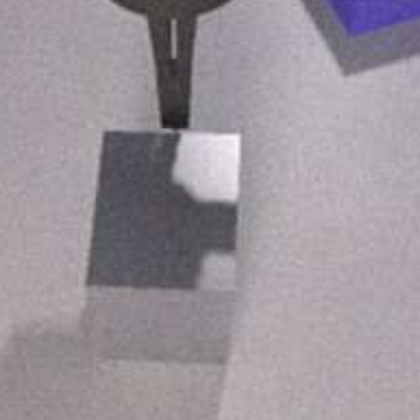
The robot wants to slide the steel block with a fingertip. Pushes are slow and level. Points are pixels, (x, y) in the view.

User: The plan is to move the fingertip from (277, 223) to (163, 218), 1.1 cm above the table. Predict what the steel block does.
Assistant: It slides, and turns counterclockwise by about 40° (seen from above).
